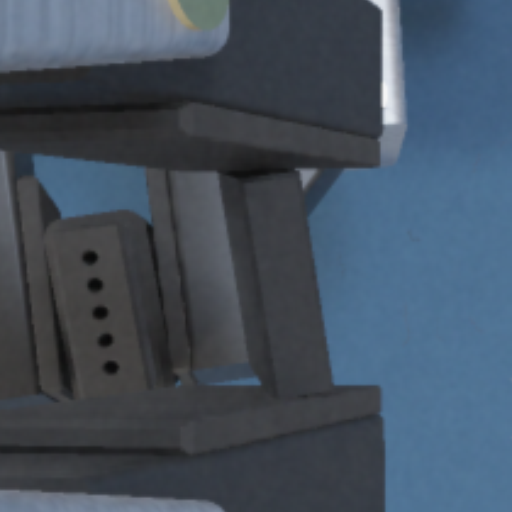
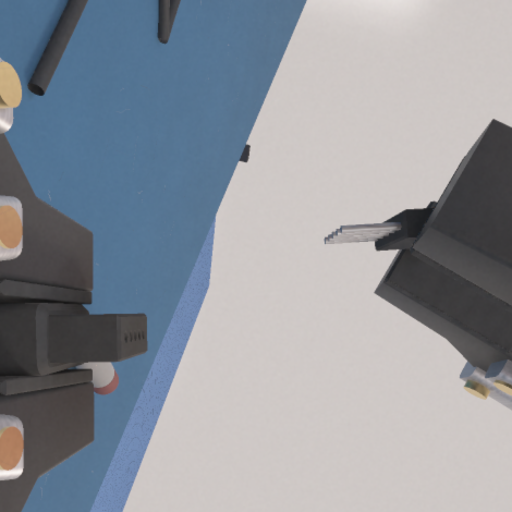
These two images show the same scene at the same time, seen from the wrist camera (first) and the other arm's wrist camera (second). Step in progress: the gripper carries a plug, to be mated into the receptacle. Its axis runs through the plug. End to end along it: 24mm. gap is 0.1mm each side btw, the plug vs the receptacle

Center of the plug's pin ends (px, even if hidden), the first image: [249, 256]
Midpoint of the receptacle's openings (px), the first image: [100, 312]
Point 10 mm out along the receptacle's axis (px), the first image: [89, 314]
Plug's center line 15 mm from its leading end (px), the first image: [271, 274]
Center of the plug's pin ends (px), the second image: [332, 235]
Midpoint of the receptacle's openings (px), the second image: [135, 335]
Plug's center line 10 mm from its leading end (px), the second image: [404, 231]
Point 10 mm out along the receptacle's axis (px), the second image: [208, 334]
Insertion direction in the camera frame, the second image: [-1.00, 0.02, -0.03]
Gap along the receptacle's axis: 27.0 mm
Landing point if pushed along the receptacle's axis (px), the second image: [129, 237]
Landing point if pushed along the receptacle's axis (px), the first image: [247, 262]

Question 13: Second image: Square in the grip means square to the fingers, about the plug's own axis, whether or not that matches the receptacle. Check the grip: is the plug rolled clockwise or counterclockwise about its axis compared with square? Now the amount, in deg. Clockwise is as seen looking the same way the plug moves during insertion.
9° counterclockwise

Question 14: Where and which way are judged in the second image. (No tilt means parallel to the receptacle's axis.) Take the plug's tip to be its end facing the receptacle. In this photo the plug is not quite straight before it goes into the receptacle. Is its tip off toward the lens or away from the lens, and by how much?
Toward the lens, 7°

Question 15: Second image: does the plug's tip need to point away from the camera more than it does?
yes

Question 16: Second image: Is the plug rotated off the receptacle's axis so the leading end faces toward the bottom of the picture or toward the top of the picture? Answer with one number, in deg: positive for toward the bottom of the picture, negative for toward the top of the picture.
3

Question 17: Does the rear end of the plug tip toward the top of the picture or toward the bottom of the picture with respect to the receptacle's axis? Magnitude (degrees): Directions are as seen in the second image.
3° up

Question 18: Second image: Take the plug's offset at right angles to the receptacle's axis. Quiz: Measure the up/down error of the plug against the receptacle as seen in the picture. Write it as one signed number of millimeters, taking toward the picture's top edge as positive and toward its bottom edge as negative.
+13.1 mm

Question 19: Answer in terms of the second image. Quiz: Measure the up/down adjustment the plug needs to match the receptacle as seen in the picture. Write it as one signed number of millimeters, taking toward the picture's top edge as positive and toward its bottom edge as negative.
-13.1 mm

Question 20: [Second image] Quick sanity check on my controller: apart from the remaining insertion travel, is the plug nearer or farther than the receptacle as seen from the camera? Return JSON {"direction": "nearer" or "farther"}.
{"direction": "nearer"}
